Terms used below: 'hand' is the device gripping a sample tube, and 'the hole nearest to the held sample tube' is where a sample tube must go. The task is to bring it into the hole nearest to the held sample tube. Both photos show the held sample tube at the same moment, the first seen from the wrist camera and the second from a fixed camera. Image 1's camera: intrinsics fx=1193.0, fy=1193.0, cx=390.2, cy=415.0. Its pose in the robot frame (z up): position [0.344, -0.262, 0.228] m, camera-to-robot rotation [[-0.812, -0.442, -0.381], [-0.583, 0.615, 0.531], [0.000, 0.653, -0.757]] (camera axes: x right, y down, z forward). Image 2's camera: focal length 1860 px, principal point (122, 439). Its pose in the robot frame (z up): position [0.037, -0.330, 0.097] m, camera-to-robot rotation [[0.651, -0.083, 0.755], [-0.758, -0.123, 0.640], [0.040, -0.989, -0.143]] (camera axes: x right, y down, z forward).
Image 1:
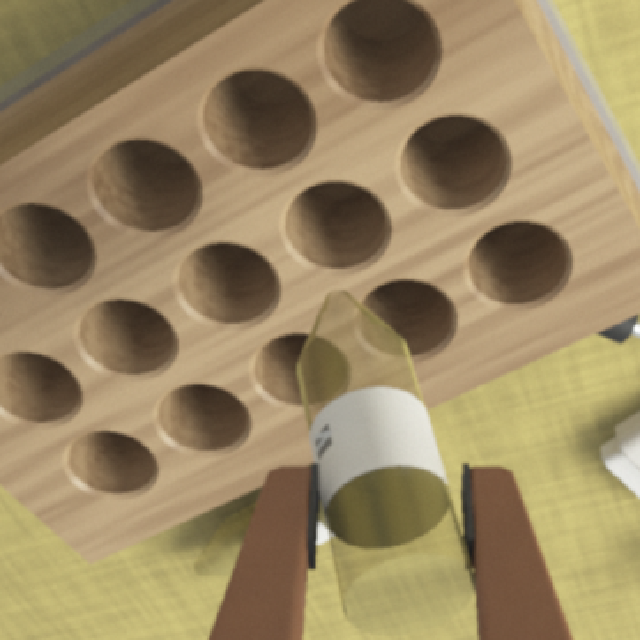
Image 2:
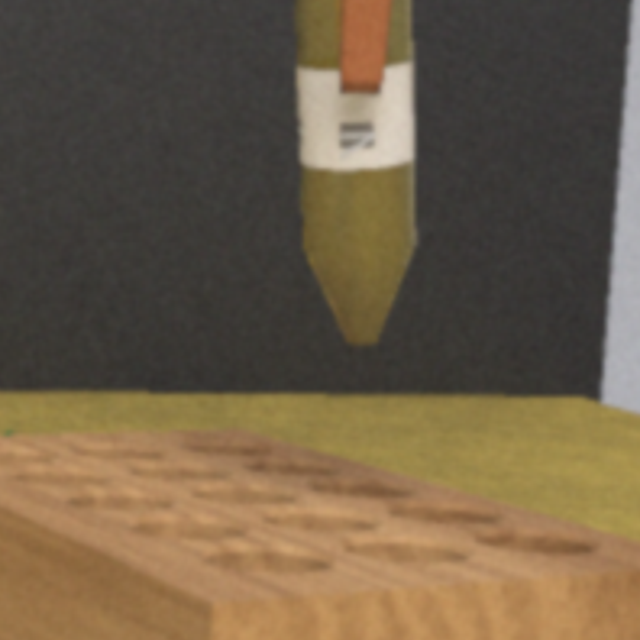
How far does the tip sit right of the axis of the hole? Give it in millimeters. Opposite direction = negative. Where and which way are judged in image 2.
5.2
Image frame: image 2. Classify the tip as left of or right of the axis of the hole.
Right
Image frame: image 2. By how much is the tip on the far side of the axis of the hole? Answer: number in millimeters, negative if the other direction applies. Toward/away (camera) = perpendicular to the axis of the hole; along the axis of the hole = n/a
-1.2
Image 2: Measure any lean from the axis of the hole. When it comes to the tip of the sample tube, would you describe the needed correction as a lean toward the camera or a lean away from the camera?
Toward
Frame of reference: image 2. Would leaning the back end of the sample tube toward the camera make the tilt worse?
Yes
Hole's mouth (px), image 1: (336, 228)
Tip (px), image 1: (337, 300)
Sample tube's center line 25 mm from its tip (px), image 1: (364, 410)
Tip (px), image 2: (361, 340)
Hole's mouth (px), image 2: (319, 519)
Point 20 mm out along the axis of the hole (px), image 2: (326, 397)
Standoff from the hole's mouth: 29.5 mm
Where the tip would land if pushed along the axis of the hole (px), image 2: (351, 522)
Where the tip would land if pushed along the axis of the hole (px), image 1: (343, 204)
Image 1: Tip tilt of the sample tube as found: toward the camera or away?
As found, the tip is tilted 4° toward the camera.
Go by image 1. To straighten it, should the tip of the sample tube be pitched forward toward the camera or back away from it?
The tip should be pitched back away from the camera.
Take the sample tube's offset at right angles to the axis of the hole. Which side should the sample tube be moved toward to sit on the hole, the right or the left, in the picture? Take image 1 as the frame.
left
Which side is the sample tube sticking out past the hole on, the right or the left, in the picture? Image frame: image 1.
right
